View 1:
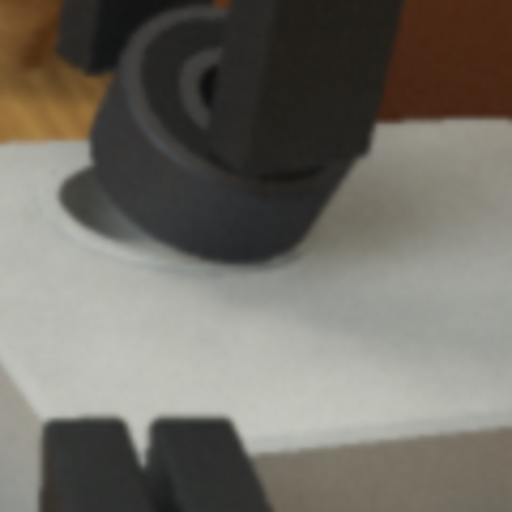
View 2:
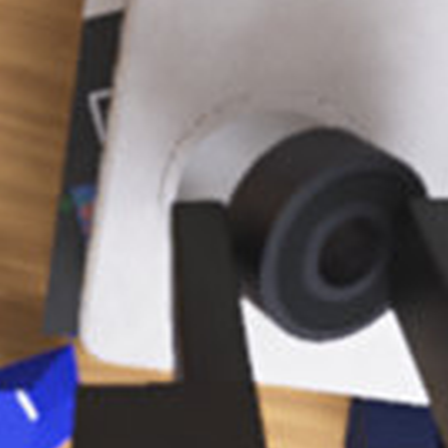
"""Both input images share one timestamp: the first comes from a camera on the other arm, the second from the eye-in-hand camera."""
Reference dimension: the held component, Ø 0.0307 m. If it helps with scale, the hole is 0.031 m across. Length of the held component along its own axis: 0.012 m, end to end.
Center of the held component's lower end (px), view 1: (204, 167)
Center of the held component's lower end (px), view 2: (304, 221)
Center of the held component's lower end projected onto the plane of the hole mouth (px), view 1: (195, 219)
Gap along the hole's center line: 6.9 mm
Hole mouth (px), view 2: (271, 202)
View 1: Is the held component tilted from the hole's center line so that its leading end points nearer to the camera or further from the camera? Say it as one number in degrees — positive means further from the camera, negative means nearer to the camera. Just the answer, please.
+22
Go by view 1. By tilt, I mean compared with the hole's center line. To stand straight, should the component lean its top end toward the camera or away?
away
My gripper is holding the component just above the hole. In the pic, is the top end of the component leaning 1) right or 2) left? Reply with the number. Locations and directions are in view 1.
1
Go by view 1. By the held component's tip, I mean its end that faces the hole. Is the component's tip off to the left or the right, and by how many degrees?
The left, 15°
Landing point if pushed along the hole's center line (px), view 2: (299, 203)
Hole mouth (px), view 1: (177, 205)
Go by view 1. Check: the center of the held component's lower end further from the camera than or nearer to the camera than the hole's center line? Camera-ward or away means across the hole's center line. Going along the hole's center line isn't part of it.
Nearer
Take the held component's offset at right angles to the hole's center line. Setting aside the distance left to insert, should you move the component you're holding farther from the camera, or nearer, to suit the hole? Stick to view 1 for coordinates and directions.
Farther
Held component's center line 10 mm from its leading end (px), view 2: (342, 247)
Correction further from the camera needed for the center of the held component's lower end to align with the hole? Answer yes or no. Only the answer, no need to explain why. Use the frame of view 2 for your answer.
No
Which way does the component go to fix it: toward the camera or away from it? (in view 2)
Toward the camera, 1.5 mm.
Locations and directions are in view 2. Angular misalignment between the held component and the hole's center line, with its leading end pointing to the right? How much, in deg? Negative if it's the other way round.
-24
